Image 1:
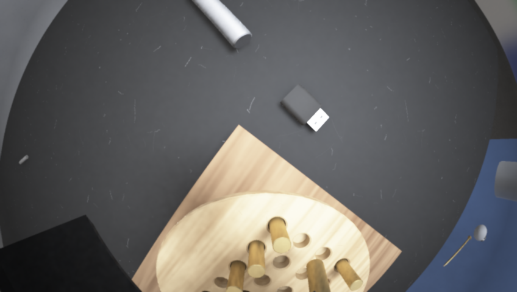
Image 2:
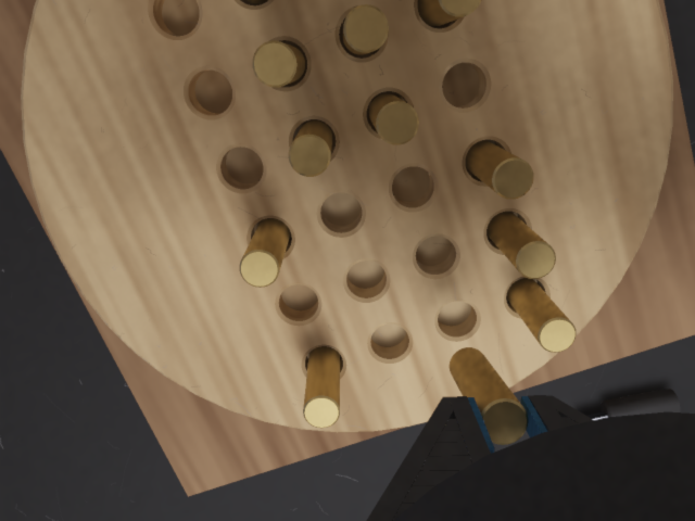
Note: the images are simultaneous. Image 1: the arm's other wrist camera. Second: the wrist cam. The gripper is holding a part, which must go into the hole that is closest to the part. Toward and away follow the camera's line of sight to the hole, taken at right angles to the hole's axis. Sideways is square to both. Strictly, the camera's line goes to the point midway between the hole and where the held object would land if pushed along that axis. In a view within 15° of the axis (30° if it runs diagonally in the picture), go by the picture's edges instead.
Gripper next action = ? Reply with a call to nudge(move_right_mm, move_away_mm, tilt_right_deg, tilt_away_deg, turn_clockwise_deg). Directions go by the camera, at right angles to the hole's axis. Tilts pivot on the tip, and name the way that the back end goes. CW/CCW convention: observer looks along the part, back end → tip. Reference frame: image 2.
nudge(2.1, 0.2, -4, 9, 0)
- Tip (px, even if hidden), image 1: x=314, y=264
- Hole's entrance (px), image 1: x=301, y=241
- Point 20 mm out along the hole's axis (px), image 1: x=310, y=259
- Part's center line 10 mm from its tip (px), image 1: x=317, y=278
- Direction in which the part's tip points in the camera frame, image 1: [0.13, -0.09, 0.99]
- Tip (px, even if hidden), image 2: x=467, y=365
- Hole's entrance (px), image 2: x=457, y=320
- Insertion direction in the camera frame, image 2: [-0.01, -0.31, 0.95]
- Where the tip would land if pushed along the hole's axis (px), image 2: x=450, y=323
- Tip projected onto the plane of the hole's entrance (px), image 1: x=304, y=243

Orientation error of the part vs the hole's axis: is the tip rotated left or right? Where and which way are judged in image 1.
Right

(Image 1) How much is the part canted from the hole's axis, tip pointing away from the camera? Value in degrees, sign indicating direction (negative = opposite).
-1
